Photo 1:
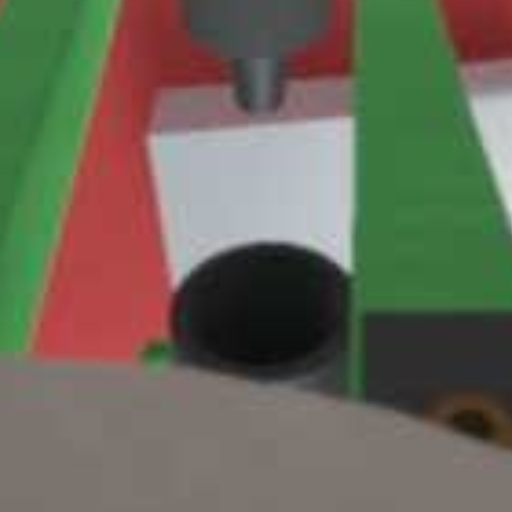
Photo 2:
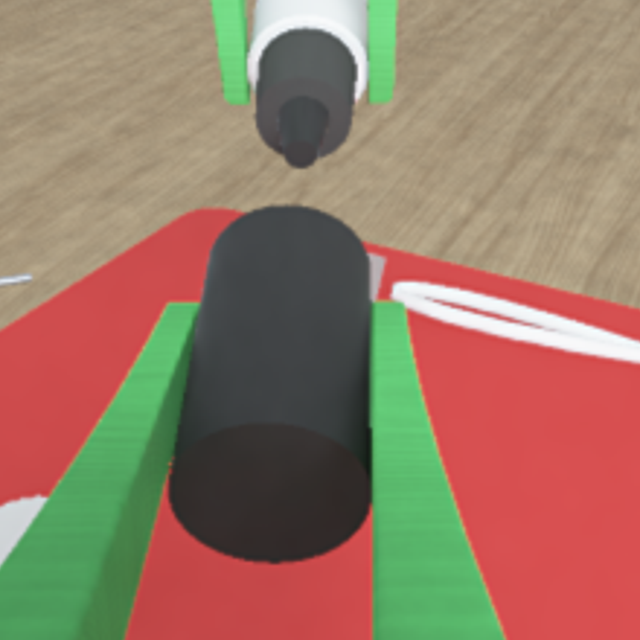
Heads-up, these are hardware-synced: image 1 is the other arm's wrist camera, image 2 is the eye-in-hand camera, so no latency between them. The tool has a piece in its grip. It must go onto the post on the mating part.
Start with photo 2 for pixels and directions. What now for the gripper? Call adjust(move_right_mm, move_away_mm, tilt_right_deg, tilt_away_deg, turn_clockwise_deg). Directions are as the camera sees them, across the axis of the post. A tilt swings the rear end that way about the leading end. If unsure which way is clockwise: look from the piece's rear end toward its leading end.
adjust(0.1, -0.4, 0, 0, 0)
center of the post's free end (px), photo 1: [260, 100]
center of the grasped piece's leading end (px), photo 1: [265, 306]
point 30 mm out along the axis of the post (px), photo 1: [267, 351]
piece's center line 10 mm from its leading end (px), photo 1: [267, 383]
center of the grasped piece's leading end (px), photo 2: [289, 270]
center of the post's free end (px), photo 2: [300, 154]
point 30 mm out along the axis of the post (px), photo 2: [288, 296]
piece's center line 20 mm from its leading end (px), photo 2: [279, 389]
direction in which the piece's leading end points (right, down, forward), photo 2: [-0.01, -0.56, 0.83]
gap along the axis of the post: 24.6 mm
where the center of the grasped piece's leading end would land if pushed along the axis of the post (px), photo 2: [299, 157]
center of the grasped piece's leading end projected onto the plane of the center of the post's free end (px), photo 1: [258, 97]

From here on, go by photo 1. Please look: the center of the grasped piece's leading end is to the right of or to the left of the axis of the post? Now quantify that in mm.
0.1 mm left
